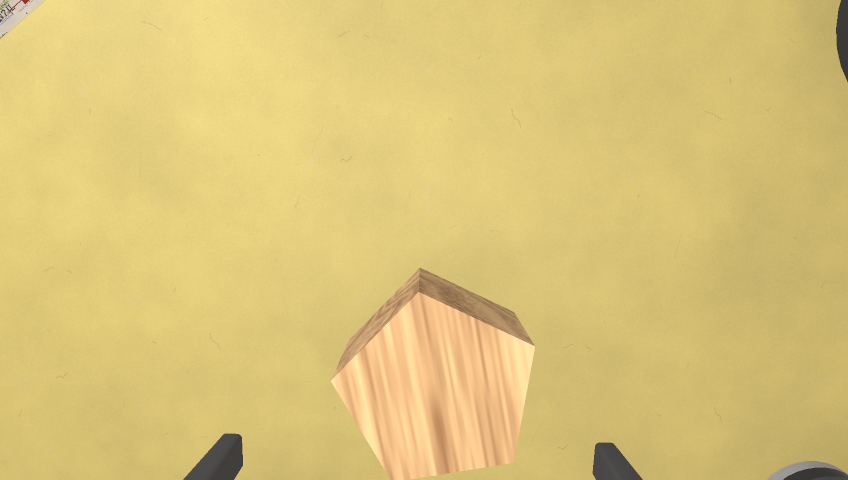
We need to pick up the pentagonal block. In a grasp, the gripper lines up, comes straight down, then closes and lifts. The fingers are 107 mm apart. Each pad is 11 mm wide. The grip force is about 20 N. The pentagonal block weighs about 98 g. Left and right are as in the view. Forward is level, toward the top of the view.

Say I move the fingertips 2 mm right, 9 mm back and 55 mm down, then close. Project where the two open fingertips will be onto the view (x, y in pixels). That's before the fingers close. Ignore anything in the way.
(298, 391) and (549, 397)

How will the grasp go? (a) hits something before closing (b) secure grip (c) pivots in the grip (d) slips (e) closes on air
b
